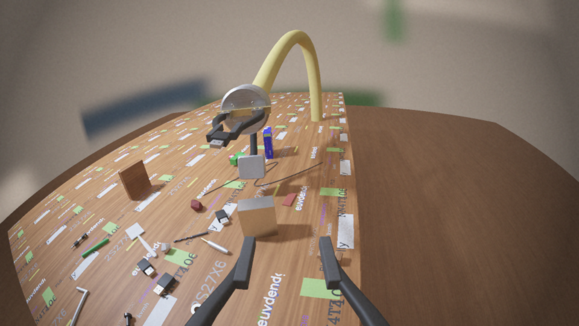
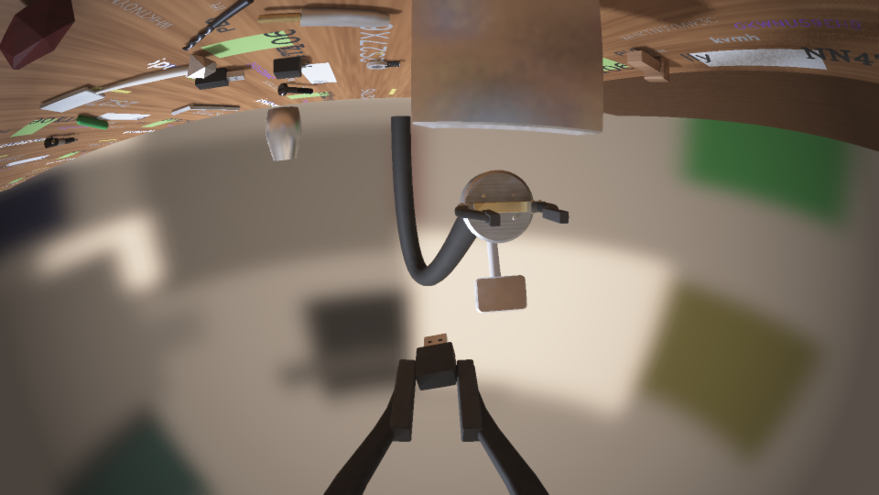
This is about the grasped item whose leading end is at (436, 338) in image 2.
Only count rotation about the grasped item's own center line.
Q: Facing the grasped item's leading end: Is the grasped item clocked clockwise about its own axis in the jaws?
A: yes
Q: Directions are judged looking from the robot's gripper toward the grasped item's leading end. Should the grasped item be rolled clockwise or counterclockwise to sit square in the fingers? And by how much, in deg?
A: clockwise, 12.9 deg
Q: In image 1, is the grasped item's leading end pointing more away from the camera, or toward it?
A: toward
